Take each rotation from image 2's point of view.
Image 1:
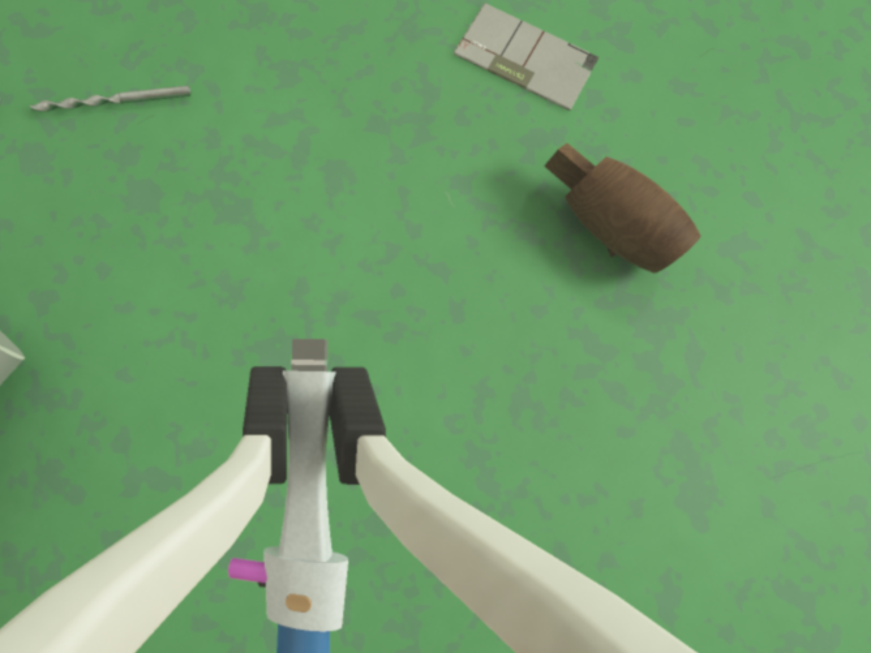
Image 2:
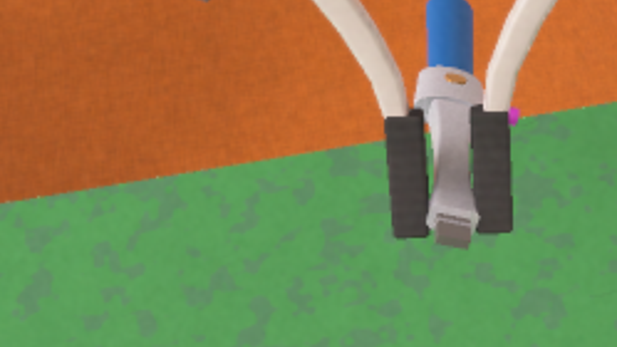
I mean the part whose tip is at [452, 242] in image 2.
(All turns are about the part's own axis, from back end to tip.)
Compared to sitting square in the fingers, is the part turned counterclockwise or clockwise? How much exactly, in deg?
18 degrees clockwise
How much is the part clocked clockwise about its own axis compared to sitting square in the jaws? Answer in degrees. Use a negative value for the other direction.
18
